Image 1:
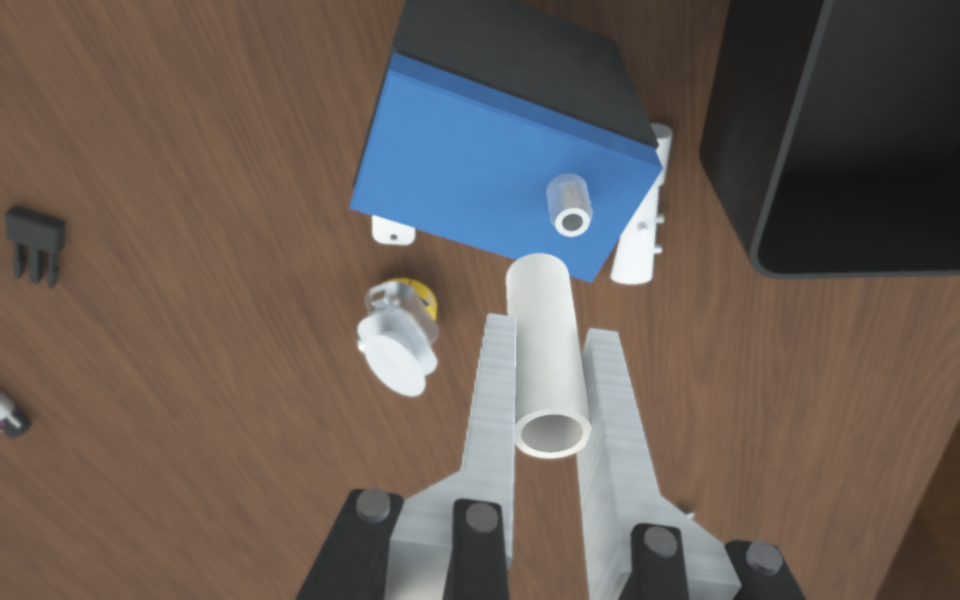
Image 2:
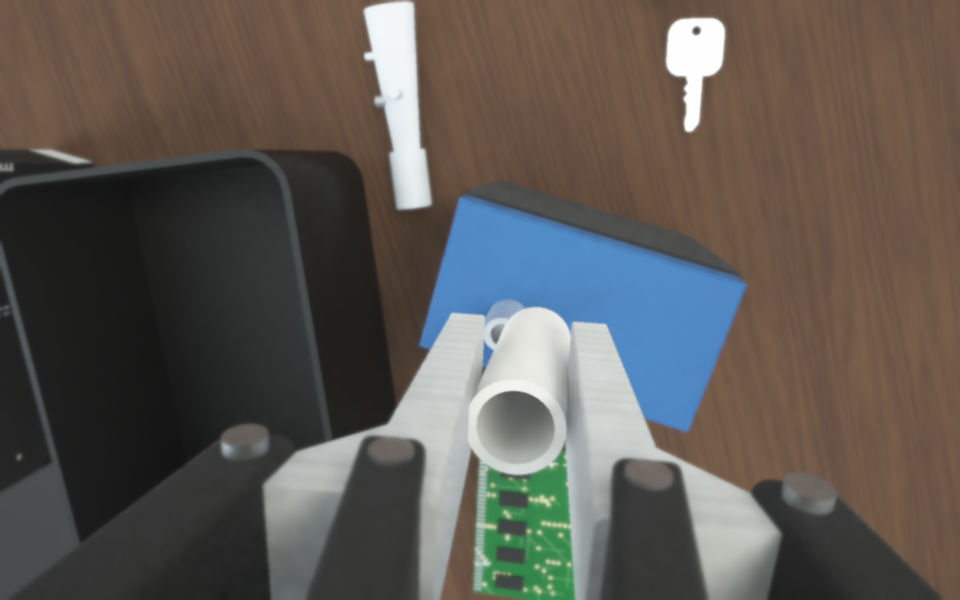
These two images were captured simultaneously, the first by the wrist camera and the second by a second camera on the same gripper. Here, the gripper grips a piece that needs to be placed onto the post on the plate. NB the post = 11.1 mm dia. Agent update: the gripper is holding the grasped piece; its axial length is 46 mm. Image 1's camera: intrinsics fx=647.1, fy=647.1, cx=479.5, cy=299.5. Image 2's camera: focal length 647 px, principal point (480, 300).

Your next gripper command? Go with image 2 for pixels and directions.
Move the piece 7.9 mm to the left and 6.9 mm further from the camera. Then push it straight on.

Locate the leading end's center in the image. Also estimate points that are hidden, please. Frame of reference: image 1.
(537, 277)

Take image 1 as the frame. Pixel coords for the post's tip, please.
(572, 222)

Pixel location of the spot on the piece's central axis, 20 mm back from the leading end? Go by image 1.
(542, 335)

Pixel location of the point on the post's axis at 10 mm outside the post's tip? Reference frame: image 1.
(576, 245)

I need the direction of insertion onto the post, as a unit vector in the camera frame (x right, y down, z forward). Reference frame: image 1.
[0.01, -0.66, 0.75]

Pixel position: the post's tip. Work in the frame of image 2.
(501, 334)

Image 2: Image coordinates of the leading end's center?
(536, 340)

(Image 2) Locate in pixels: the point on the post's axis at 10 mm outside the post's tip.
(496, 346)

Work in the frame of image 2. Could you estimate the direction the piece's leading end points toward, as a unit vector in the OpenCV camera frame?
[0.15, -0.21, 0.97]

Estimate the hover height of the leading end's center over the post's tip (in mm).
18.3

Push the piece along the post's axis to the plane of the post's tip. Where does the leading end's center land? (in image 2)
(541, 319)

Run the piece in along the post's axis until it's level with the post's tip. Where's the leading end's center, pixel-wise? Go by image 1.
(533, 233)
